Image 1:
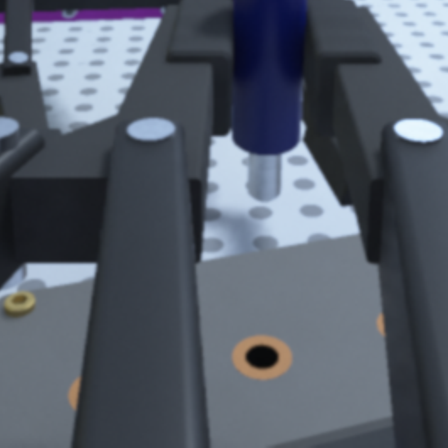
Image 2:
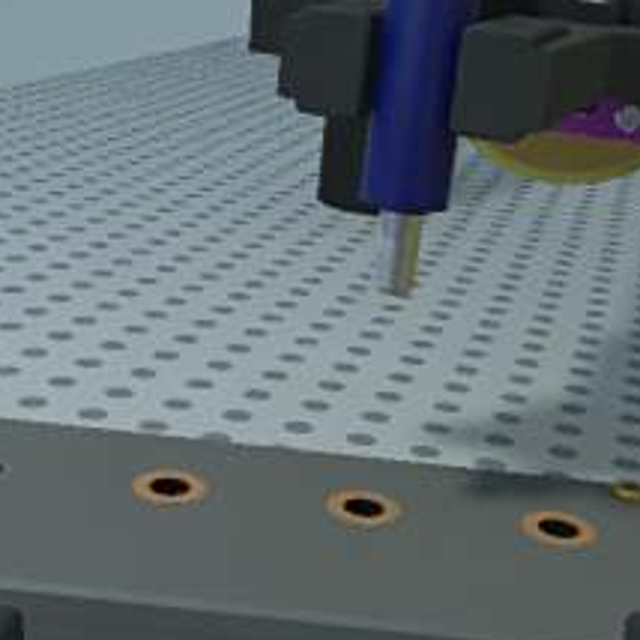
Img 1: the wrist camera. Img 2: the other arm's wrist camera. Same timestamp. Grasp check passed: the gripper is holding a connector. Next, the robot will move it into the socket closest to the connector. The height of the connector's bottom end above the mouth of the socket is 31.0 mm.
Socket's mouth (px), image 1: (262, 356)
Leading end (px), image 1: (264, 194)
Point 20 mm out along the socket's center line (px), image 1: (263, 254)
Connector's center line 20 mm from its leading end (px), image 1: (267, 85)
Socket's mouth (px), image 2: (363, 507)
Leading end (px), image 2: (391, 292)
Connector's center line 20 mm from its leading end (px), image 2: (414, 129)
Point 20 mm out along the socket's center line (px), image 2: (380, 373)
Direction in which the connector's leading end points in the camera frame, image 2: [-0.11, 0.92, 0.37]
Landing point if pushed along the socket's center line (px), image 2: (364, 507)
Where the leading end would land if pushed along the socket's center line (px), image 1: (261, 357)
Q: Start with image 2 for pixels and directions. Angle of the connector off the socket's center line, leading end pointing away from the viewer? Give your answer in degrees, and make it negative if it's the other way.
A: -6
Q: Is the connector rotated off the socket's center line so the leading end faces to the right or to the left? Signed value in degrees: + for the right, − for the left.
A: -1
